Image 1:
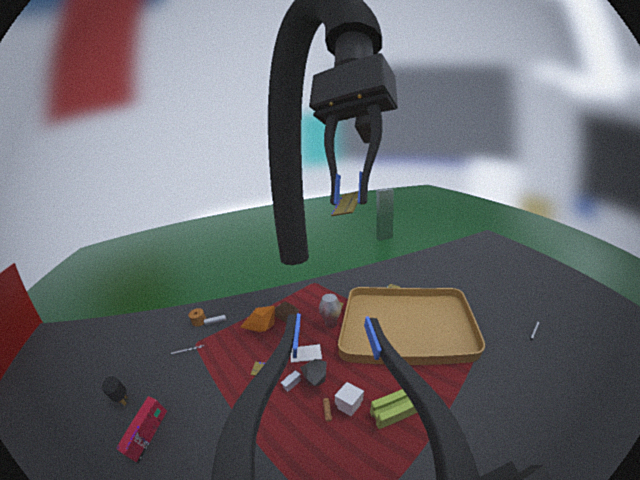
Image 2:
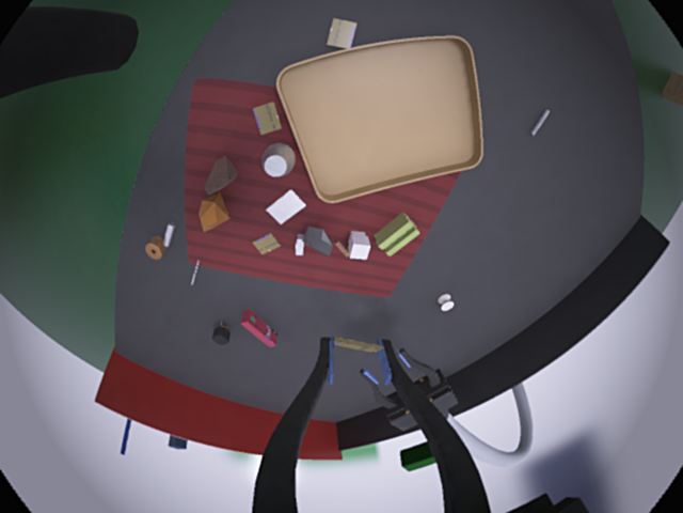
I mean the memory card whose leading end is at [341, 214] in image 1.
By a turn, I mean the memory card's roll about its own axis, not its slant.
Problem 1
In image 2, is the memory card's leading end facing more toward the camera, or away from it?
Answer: Away
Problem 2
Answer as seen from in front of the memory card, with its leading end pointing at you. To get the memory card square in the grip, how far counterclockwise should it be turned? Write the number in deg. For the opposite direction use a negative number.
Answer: -9
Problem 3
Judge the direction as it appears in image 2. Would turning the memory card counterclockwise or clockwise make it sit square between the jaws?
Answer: Counterclockwise
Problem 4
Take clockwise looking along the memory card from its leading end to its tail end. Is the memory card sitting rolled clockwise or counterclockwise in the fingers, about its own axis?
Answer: Counterclockwise
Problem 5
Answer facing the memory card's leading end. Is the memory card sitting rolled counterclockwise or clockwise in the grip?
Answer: Counterclockwise
